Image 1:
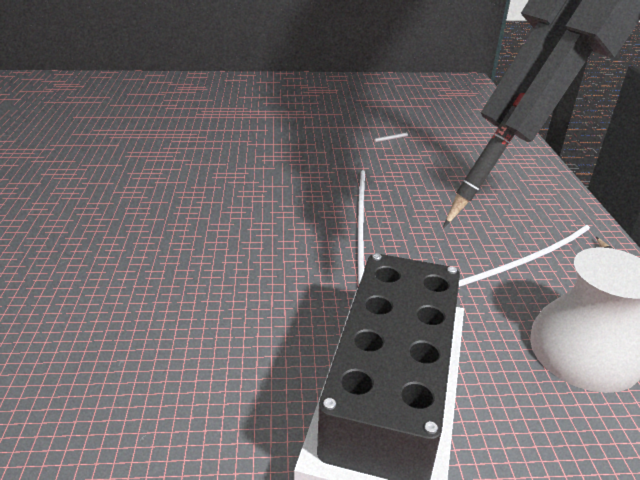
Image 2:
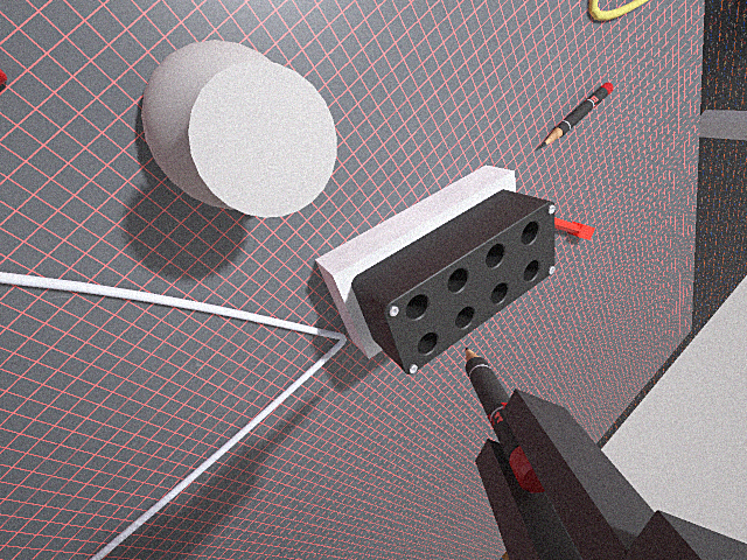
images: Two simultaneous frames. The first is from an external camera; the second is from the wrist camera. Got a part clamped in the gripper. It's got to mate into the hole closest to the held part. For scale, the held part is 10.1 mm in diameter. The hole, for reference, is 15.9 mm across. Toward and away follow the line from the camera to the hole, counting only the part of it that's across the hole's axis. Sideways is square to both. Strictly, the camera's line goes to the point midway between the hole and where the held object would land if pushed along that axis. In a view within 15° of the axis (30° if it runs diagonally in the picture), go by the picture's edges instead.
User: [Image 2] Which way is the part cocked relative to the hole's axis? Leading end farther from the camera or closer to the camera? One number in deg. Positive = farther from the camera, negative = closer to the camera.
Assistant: +32
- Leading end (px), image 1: [443, 227]
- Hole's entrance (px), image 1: [436, 283]
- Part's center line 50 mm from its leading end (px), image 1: [490, 155]
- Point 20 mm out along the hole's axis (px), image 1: [440, 257]
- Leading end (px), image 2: [466, 347]
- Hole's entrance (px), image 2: [417, 307]
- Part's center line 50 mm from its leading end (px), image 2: [495, 402]
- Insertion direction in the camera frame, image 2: [-0.51, -0.39, 0.77]
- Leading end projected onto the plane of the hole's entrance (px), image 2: [417, 310]
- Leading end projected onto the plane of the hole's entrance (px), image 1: [433, 281]

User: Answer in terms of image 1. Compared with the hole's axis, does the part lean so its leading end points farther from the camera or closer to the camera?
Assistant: Closer

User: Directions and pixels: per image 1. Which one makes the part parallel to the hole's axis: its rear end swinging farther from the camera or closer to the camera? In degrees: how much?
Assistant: Closer, 26°
